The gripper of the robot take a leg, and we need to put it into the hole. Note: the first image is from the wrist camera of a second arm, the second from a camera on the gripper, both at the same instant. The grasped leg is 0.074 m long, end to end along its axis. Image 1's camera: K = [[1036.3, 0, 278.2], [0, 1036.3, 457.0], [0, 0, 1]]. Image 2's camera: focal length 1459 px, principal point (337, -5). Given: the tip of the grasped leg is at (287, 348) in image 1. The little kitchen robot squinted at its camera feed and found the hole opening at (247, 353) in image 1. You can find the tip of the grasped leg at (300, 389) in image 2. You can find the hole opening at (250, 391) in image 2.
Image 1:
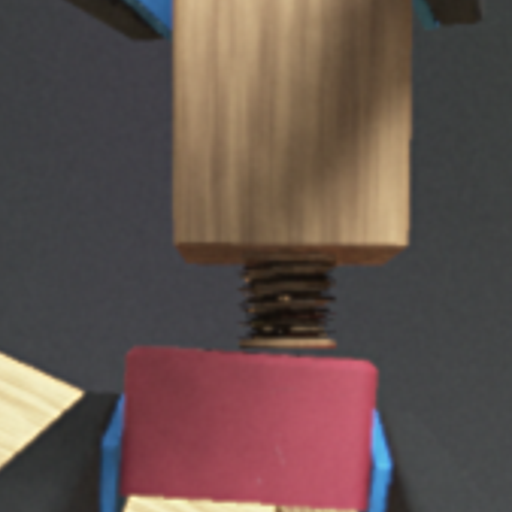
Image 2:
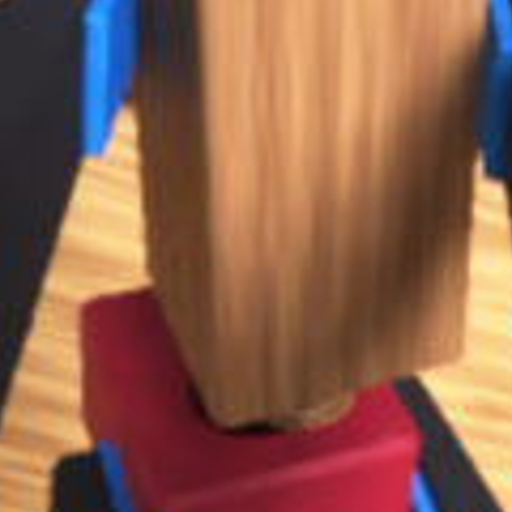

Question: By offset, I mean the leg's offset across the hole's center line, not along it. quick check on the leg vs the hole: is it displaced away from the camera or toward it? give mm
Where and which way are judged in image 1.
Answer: toward the camera, 2.8 mm
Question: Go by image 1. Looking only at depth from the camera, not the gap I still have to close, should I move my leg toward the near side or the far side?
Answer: Toward the far side.
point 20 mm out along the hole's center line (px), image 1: (255, 225)
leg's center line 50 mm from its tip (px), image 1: (289, 18)
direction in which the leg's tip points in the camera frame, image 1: [-0.01, 1.00, 0.09]
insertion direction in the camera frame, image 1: [-0.07, 0.99, 0.11]
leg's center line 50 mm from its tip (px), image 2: (298, 76)
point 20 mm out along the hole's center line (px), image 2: (256, 275)
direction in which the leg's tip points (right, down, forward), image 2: [-0.01, 0.87, 0.49]
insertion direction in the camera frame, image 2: [-0.07, 0.88, 0.48]
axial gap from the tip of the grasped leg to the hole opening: 1.2 mm
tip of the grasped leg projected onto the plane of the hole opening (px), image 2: (299, 395)
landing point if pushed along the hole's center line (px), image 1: (286, 356)
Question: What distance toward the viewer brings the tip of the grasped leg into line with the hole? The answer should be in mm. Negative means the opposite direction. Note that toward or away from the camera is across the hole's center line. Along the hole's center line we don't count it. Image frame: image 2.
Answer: -0.3
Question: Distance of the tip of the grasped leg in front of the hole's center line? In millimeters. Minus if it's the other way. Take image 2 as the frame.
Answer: 0.3
